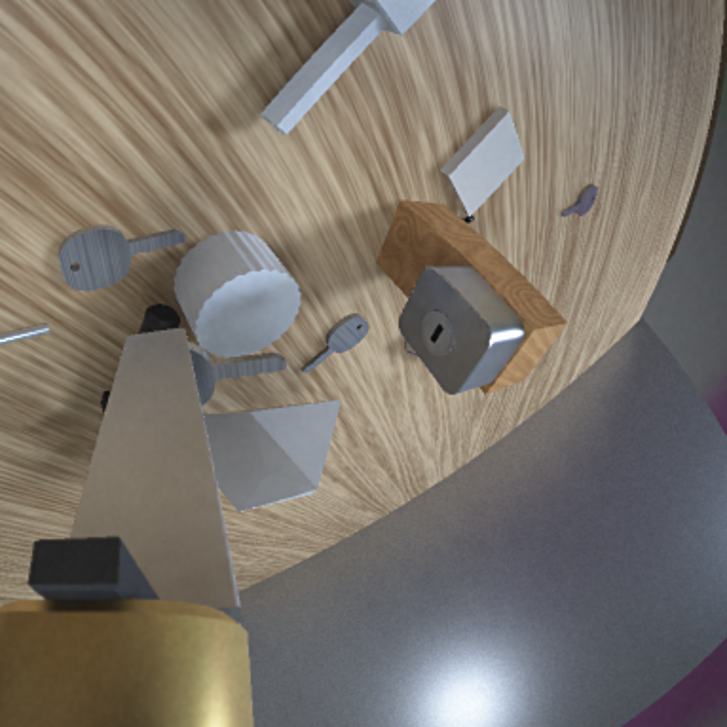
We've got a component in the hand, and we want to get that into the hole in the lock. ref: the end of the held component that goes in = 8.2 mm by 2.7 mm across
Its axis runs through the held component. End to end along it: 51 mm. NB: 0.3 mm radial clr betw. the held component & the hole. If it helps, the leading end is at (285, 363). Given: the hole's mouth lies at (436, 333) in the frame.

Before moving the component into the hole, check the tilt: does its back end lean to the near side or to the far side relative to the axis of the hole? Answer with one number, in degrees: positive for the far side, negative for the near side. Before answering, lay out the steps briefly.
If it were straight, the component would be seen about 61° from end-on
It's seen about 83° from end-on
Its back end leans 83 - 61 = 22° to the far side, so its leading end points to the near side
Answer: 22
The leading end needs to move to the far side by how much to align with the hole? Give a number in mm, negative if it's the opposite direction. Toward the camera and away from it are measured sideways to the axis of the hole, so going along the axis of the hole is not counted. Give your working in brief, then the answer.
Leading end at (285, 363), hole at (436, 333)
Gap along the axis ≈ 73.1 mm
Pushed straight in, it lands at (438, 335)
Its miss has a component of 1.6 px to the near side
Scale that way ≈ 1.77 px/mm
Offset = 1.6 / 1.77 = 0.9 mm
Answer: 0.9
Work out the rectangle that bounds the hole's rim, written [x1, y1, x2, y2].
[429, 322, 444, 344]
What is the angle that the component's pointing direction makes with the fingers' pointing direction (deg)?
91
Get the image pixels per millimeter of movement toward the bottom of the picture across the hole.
2.5
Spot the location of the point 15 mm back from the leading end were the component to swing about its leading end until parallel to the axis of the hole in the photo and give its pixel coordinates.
(242, 370)
